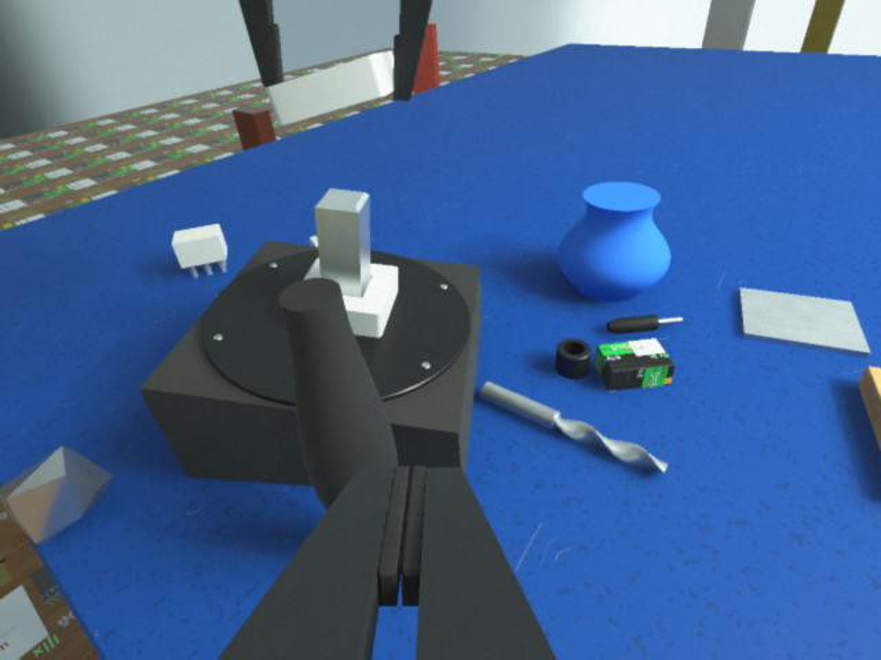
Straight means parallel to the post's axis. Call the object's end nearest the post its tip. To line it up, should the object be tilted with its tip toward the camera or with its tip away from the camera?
Tilt it 12° with its tip away from the camera.
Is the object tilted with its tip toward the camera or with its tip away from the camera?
It's tilted 12° with its tip toward the camera.
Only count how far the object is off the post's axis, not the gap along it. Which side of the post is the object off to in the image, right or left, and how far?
Right, 3.0 mm
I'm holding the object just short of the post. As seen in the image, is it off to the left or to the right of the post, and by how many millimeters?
To the right, 3.0 mm
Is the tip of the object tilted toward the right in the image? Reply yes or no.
yes
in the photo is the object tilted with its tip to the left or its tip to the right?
right
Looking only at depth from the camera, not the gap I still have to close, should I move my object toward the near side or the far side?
Toward the near side.
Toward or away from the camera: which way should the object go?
Toward the camera
